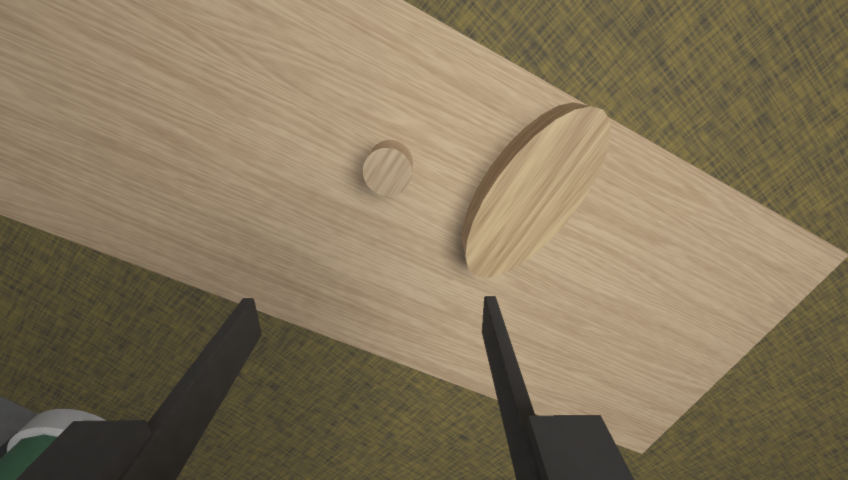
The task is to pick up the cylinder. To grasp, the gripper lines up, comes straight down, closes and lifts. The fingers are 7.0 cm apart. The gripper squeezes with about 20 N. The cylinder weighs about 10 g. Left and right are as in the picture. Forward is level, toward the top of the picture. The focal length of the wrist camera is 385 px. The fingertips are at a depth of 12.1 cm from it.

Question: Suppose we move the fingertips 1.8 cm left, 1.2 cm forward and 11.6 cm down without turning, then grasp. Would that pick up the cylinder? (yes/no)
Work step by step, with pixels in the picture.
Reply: Open fingertips: (300, 180) and (421, 179)
Their height above the table: 3.0 cm
Way in: clear.
Between the pads: nothing. They close 0.3 cm short of it.
Answer: no

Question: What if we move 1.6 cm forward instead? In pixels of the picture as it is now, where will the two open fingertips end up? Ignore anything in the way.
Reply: (250, 271) and (485, 269)

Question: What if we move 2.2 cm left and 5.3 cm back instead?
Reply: (225, 434) and (415, 432)

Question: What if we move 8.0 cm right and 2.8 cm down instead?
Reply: (496, 270) and (678, 269)

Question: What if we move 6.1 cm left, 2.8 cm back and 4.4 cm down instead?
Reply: (170, 312) and (328, 310)
